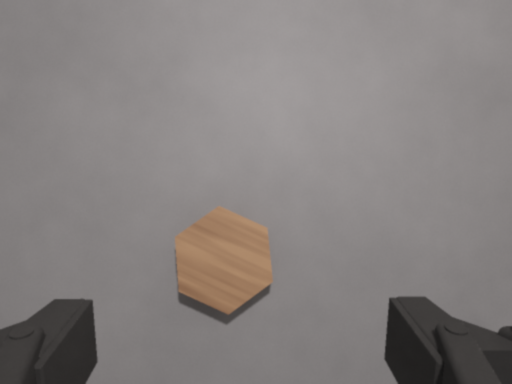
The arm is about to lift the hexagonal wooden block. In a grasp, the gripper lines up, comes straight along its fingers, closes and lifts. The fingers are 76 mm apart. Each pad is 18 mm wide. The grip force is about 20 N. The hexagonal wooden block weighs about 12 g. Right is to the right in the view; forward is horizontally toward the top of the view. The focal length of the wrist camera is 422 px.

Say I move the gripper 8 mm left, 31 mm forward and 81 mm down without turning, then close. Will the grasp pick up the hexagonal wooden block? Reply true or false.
false

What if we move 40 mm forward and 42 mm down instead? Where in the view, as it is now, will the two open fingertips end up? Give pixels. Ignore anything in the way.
(140, 197) and (343, 197)

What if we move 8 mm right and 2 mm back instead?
(126, 336) and (415, 334)

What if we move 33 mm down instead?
(129, 311) and (353, 310)

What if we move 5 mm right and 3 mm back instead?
(113, 344) and (403, 341)

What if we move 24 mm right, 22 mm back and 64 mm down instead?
(206, 357) and (393, 355)

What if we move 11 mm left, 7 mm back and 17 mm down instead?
(76, 344) and (332, 341)

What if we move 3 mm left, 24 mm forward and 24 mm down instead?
(115, 238) and (349, 238)

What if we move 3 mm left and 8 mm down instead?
(95, 325) and (366, 322)
